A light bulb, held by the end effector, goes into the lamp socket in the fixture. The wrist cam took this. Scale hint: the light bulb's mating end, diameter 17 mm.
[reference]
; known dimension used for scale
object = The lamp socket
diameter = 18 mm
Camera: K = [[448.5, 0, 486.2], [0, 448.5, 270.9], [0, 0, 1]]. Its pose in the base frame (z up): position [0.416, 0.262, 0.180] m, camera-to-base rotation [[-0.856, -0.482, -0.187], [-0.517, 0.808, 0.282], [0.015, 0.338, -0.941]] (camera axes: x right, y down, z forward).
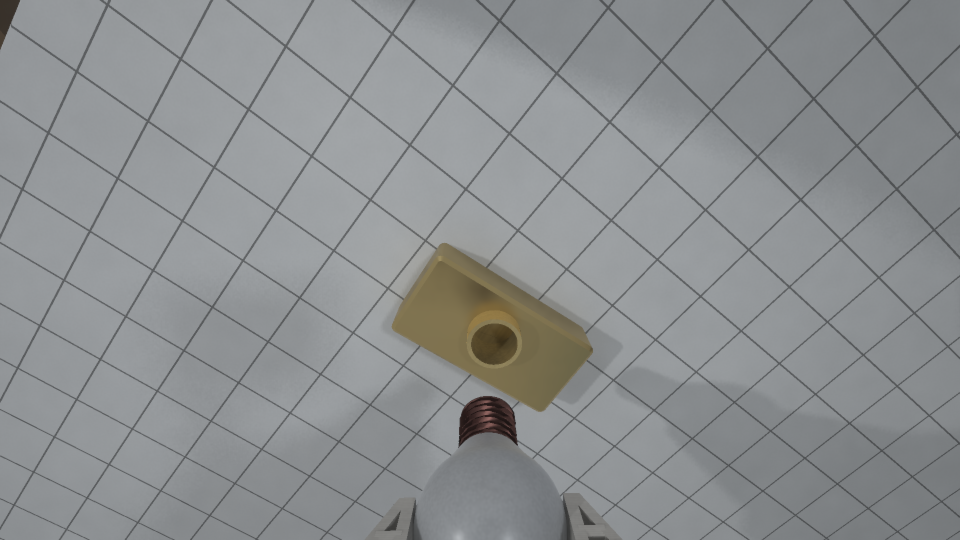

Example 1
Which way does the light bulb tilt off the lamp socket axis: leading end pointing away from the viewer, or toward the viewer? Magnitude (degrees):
0°

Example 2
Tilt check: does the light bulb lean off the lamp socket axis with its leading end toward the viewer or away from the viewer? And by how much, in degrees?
0°
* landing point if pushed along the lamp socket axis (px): [485, 351]

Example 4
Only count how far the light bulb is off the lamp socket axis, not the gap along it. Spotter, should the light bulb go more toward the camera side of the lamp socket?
Yes

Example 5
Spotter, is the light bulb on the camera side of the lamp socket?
No
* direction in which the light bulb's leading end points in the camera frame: [-0.01, -0.34, 0.94]

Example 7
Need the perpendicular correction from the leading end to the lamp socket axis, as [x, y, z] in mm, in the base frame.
[-1.2, -4.5, 0.0]
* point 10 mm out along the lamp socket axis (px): [495, 357]
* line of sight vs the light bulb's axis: 38°
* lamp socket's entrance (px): [494, 344]

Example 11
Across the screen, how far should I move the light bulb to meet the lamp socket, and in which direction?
3.5 mm to the right
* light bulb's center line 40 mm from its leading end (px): [490, 534]

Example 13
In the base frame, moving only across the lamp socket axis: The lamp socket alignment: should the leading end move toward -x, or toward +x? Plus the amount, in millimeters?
-x, 1.2 mm

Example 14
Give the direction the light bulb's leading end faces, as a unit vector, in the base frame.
[0.00, 0.00, -1.00]
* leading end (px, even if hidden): [487, 417]
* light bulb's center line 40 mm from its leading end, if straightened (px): [490, 534]

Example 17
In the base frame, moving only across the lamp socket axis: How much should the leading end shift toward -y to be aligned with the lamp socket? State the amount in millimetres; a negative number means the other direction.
4.5
